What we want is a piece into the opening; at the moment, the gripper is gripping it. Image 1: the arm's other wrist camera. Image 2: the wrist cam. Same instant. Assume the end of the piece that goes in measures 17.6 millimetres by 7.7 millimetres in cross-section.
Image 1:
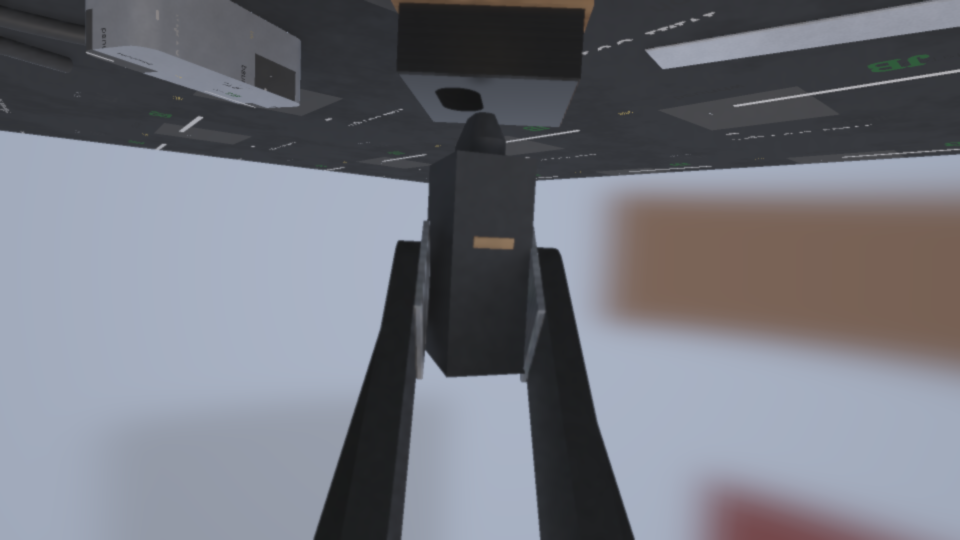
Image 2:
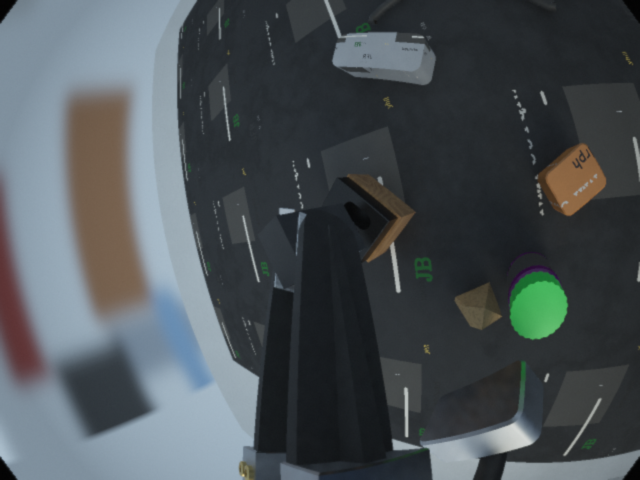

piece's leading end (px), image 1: [480, 117]
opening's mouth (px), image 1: [460, 100]
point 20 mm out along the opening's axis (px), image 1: [456, 193]
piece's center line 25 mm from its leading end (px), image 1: [474, 237]
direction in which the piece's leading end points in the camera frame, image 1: [0.05, -1.00, -0.07]
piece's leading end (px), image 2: [353, 228]
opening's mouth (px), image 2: [356, 215]
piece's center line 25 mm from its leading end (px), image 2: [323, 239]
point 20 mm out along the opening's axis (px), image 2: [334, 221]
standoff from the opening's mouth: 4.4 mm
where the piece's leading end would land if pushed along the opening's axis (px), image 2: [357, 227]
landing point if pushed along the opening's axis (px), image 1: [481, 95]
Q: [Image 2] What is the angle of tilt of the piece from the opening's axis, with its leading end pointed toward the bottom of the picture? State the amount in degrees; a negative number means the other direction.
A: 0
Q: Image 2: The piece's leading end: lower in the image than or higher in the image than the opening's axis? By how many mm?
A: lower, 6.4 mm
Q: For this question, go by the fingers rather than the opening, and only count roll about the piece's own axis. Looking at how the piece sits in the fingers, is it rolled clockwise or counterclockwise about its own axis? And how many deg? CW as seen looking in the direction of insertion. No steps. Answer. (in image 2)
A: clockwise, 14°
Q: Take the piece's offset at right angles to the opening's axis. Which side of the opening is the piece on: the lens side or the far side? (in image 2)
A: the far side
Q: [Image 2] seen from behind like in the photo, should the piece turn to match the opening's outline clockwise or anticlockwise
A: anticlockwise
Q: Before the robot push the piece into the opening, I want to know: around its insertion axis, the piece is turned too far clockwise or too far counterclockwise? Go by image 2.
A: Too far clockwise
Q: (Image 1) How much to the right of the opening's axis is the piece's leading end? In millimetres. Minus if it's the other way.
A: 4.5
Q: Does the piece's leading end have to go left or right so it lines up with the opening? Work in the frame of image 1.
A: left
